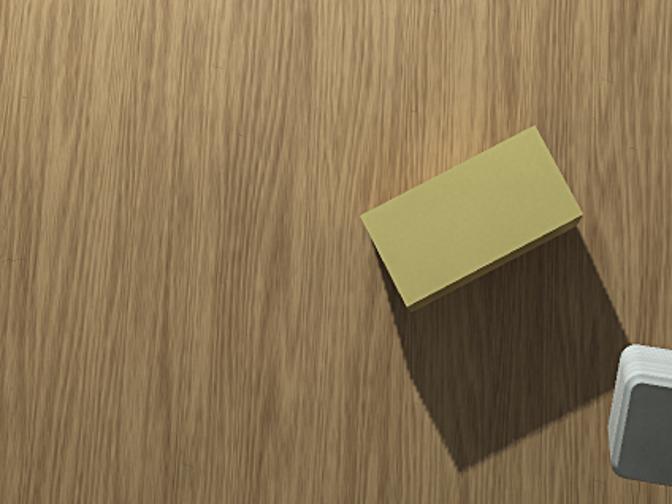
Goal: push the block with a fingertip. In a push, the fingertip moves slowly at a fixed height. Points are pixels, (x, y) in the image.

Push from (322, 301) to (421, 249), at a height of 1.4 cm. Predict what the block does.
It slides along with almost no turn.
